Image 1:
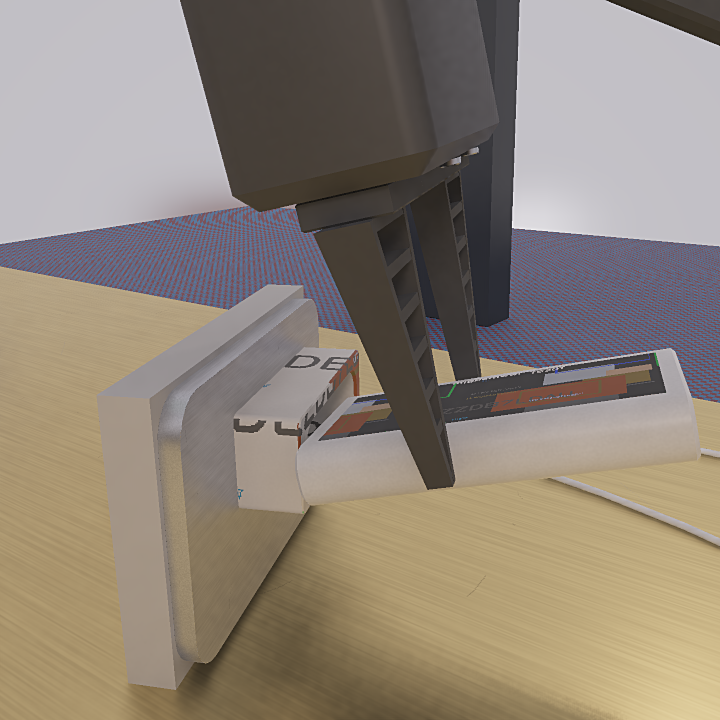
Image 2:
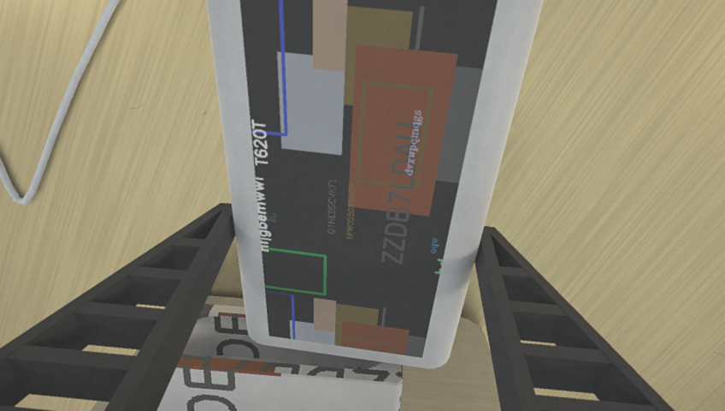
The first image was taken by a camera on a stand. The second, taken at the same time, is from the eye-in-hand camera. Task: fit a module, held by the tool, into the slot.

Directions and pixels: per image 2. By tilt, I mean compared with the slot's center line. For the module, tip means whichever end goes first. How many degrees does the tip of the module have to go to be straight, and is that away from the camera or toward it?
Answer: 13°, toward the camera
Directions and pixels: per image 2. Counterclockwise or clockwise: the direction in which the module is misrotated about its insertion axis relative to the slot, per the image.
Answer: clockwise
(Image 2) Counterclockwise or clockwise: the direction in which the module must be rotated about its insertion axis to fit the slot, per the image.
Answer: counterclockwise
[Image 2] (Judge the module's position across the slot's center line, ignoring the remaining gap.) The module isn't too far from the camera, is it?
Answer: No, it isn't.
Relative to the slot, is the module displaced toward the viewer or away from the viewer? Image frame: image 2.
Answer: Toward the viewer
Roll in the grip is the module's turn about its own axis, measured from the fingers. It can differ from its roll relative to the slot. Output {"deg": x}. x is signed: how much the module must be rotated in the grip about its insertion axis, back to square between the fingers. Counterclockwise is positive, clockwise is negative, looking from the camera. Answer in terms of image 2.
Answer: {"deg": 3}
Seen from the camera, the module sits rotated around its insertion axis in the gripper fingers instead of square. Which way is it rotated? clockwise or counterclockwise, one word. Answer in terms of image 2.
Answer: clockwise
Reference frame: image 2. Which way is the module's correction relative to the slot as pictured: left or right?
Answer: Left
